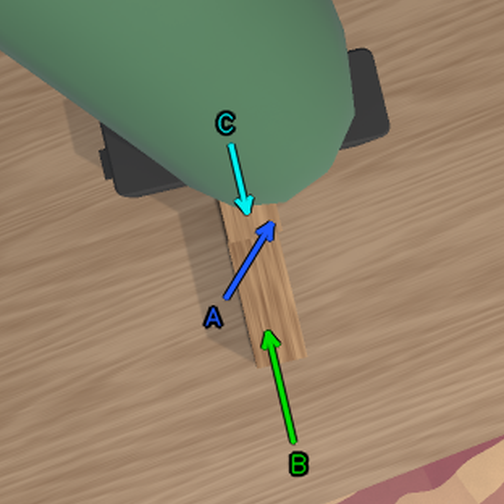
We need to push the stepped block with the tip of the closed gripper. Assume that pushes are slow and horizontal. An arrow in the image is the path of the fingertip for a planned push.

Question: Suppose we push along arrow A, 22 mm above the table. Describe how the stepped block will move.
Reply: It slides along with almost no turn.
